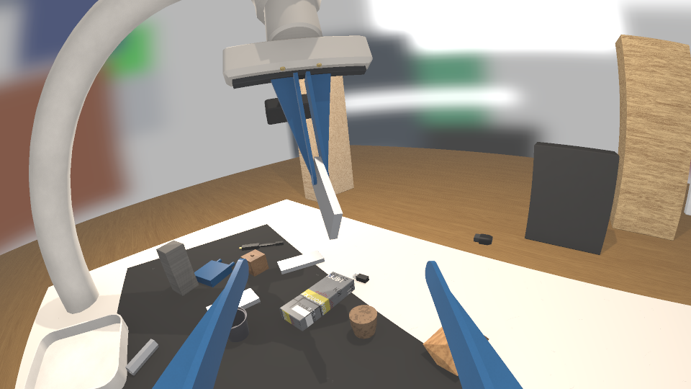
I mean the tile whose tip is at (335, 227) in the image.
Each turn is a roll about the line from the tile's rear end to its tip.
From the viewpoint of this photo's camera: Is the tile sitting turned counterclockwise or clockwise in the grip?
Clockwise

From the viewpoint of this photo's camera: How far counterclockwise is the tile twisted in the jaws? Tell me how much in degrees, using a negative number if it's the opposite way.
-7

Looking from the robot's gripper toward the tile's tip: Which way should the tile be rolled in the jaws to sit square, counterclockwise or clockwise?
Clockwise
